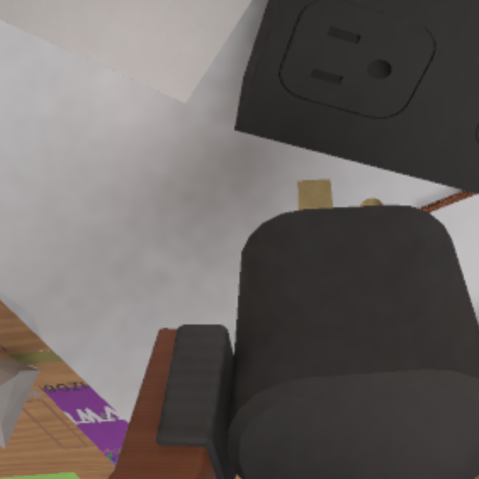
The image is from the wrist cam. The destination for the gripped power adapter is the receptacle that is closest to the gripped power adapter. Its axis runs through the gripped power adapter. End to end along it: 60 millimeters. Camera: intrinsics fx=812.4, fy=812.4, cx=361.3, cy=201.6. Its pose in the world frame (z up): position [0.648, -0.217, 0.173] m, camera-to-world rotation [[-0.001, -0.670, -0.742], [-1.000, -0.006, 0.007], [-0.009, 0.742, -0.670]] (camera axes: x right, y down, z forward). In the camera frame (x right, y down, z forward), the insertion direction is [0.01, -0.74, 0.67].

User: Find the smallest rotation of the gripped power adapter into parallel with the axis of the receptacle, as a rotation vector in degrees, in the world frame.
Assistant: [-5, -16, 0]
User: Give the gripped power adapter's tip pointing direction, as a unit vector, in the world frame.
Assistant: [-0.27, 0.09, -0.96]
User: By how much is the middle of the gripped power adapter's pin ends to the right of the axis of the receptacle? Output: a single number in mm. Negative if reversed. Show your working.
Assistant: Tip at (341, 208), receptacle at (356, 62)
Gap along the axis ≈ 45.4 mm
Pushed straight in, it lands at (346, 63)
Its miss has a component of 9.4 px to the left
Scale that way ≈ 4.28 px/mm
Offset = 9.4 / 4.28 = 2.2 mm
So: -2.2
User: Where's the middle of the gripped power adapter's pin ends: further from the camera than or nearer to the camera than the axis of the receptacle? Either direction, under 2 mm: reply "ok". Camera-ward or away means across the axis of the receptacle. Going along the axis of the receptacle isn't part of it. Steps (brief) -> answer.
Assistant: Tip at (341, 208), receptacle at (356, 62)
Gap along the axis ≈ 45.4 mm
Pushed straight in, it lands at (346, 63)
Its miss has a component of 1.1 px further from the camera
Scale that way ≈ 3.41 px/mm
Offset = 1.1 / 3.41 = 0.3 mm
So: ok
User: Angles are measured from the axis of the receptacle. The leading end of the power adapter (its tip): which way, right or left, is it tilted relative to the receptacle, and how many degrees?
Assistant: Left, 5°
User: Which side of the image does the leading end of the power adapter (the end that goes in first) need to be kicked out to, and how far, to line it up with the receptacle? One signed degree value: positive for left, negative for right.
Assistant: -5°
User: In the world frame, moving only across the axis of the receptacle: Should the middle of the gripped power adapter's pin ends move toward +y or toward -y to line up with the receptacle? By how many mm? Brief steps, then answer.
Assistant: Move to the right ≈ 2.2 mm, along [-0.03, -1.00, 0.00]
Move further from the camera ≈ -0.3 mm, along [-1.00, 0.03, 0.00]
y: 2.2 × -1.0 + -0.3 × 0.03 = -2.2 mm
So: 2.2 mm -y
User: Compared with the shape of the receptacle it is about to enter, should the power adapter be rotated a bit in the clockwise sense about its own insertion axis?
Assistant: Yes
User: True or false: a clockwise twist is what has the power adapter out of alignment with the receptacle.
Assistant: False
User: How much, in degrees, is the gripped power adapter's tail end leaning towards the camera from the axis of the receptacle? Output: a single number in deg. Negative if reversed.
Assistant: 16
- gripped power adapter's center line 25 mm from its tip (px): (350, 287)
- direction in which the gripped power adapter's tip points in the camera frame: [-0.08, -0.53, 0.84]
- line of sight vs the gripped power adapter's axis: 33°
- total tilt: 17°
